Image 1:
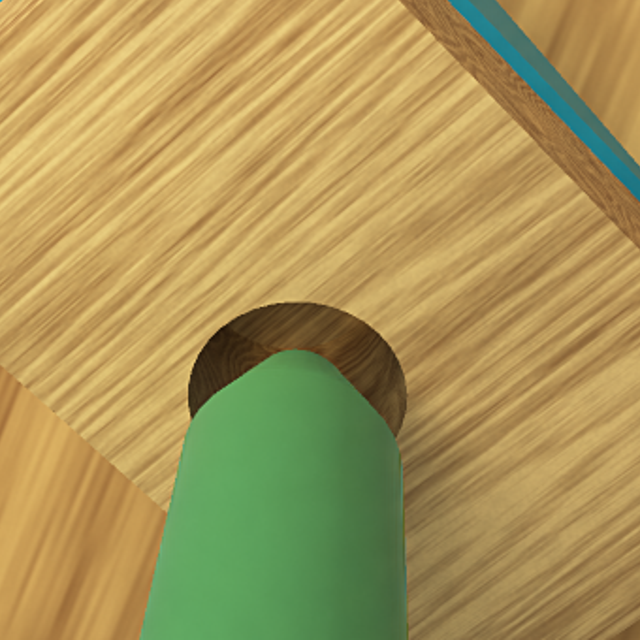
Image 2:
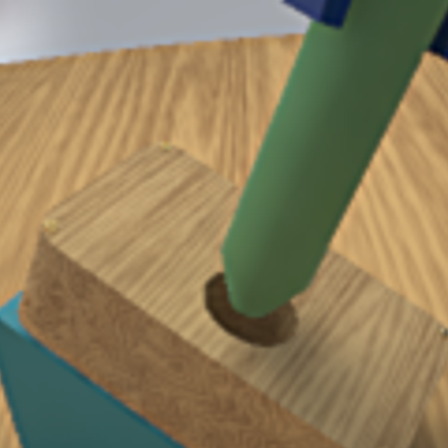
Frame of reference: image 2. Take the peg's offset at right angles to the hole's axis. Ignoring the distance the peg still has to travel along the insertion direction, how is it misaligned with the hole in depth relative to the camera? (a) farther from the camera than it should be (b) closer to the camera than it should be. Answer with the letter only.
a

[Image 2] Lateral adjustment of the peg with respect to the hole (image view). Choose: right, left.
Right

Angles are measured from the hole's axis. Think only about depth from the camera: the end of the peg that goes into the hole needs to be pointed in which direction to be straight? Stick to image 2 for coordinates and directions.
Toward the camera

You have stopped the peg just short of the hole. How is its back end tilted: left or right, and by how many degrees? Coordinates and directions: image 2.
Left, 4°

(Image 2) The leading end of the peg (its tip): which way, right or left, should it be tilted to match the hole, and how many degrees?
Left, 4°

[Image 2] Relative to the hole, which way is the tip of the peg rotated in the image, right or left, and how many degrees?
Right, 4 degrees
